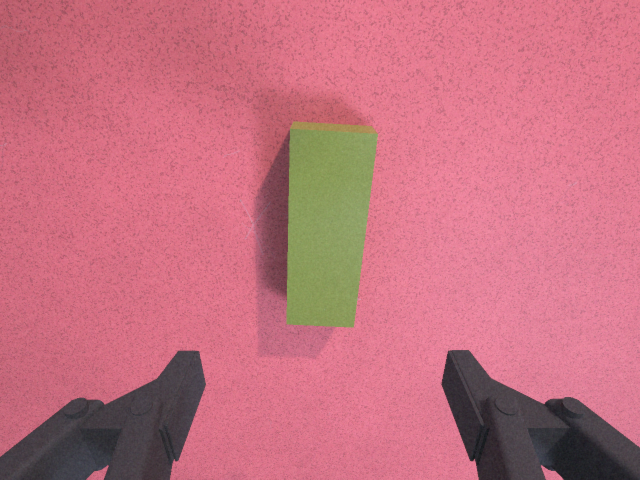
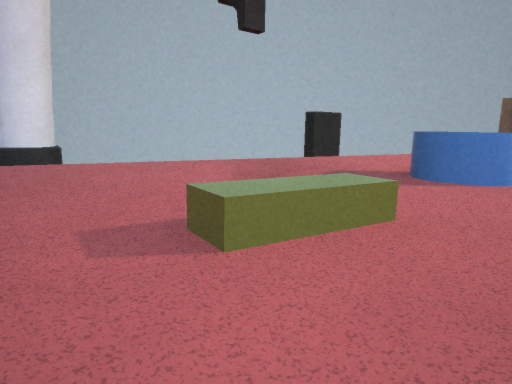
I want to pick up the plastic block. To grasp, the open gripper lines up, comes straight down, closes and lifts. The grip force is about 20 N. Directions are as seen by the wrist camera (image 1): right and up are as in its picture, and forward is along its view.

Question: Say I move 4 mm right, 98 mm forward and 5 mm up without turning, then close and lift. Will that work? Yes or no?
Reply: Yes
